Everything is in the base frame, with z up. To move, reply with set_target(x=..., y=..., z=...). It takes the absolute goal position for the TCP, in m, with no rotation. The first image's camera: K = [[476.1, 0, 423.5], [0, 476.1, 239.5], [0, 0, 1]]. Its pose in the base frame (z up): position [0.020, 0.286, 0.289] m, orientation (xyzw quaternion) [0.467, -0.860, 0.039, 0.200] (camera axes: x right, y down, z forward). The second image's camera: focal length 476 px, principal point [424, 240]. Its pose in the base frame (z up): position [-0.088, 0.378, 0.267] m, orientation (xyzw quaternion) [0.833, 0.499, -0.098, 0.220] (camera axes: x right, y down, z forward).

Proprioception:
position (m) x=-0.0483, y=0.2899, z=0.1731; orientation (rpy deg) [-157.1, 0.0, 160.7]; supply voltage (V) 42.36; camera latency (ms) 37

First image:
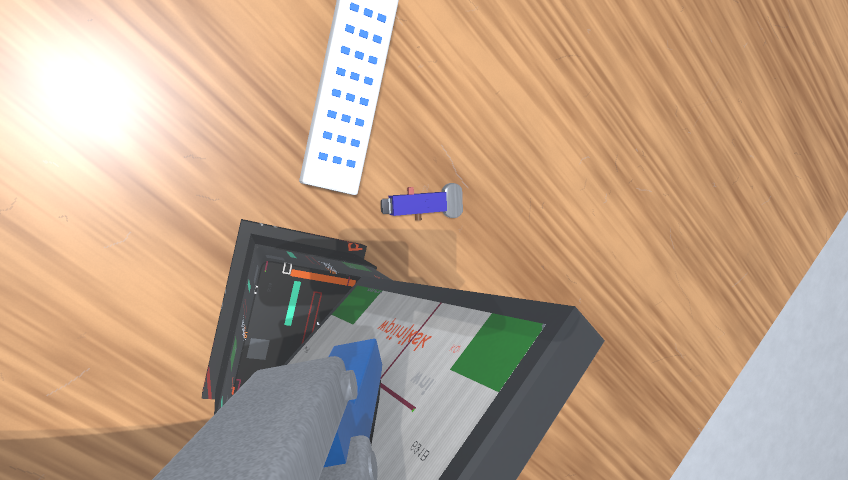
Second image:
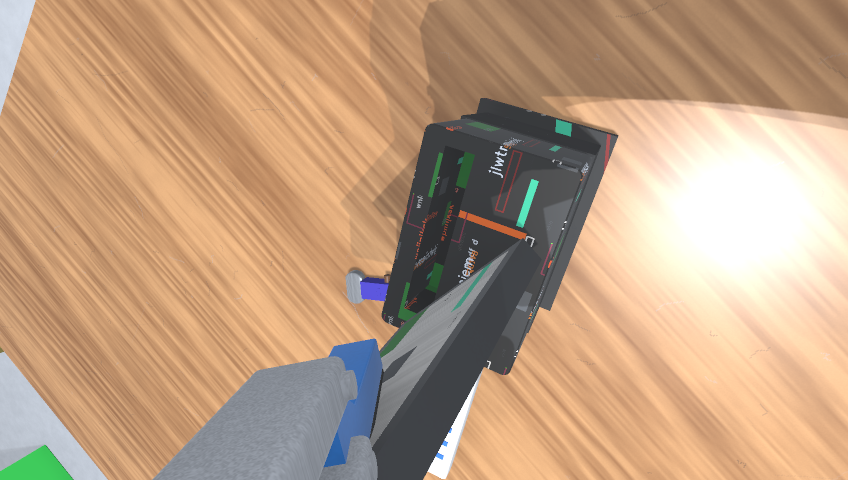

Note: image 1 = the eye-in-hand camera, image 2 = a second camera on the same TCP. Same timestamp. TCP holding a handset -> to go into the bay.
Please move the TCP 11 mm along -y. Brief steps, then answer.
Now at x=-0.0483, y=0.2899, z=0.1731
Move by x=0.0000, y=-0.0110, z=0.0000
x: -0.0483 + 0.0000 = -0.0483
y: 0.2899 - 0.0110 = 0.2789
z: 0.1731 + 0.0000 = 0.1731
So: set_target(x=-0.0483, y=0.2789, z=0.1731)

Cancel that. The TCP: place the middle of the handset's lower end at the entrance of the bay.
set_target(x=-0.0724, y=0.2881, z=0.1681)

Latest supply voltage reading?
42.36 V
